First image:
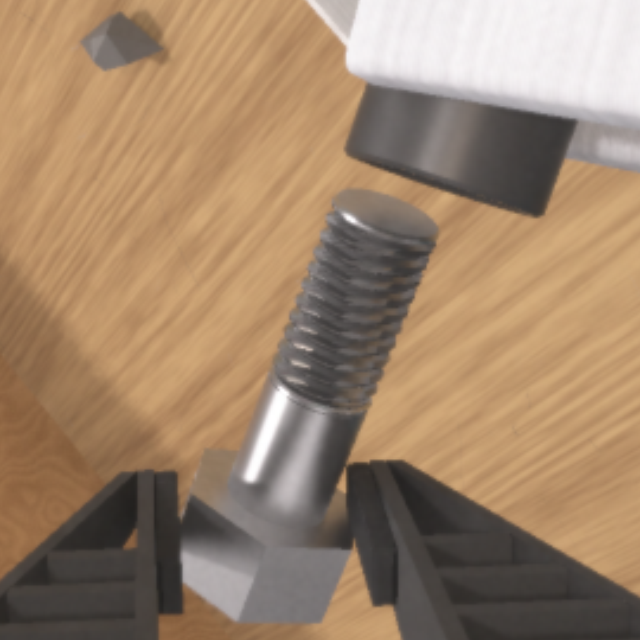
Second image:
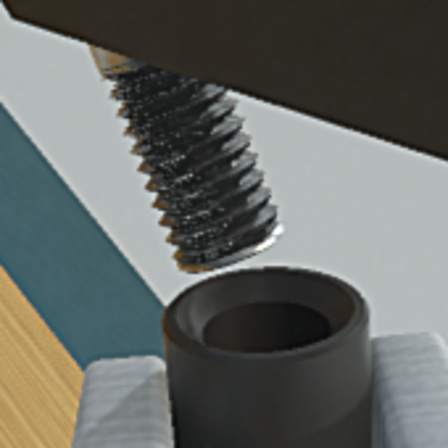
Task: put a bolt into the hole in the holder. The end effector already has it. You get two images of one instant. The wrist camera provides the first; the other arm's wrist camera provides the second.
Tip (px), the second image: (231, 250)
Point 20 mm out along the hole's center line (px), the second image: (252, 72)
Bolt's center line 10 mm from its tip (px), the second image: (189, 140)
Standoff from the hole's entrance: 3.3 mm
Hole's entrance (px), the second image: (265, 309)
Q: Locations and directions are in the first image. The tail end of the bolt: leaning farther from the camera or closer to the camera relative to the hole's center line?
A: Farther
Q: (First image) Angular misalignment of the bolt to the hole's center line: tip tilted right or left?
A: Right
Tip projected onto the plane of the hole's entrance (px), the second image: (234, 285)
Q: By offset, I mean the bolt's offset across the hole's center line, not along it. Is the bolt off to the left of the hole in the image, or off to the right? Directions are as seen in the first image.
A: It's off to the left.
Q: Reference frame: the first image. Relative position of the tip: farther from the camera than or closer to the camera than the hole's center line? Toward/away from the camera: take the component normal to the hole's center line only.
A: Farther
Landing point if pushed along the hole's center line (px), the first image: (400, 175)
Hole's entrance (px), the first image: (441, 186)
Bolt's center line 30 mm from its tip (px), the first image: (276, 496)
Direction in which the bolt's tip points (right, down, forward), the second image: [0.35, 0.88, 0.31]
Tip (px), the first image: (388, 212)
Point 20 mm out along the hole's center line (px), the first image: (361, 413)
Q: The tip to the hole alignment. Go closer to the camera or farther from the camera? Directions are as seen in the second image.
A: Closer
